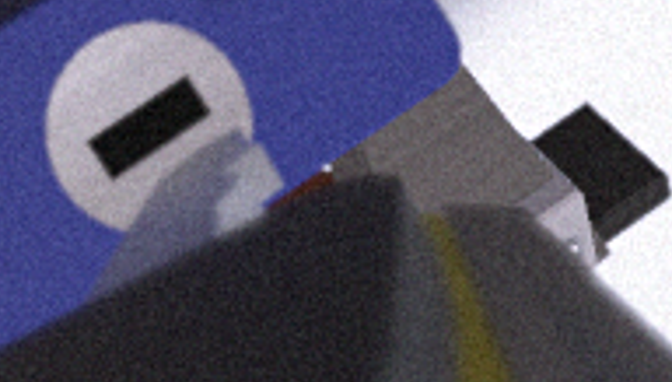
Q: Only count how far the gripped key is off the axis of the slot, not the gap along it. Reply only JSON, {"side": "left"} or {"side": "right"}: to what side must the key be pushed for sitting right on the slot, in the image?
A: {"side": "left"}
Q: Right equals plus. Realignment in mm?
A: -3 mm
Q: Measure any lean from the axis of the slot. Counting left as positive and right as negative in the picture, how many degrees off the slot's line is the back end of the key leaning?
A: 20°
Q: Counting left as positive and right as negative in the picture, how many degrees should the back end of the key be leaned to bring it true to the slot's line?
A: -20°
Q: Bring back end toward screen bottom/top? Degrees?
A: Toward screen top, 8°
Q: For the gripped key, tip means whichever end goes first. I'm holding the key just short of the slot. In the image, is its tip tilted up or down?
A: Up
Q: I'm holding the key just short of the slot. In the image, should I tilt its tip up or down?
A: Down
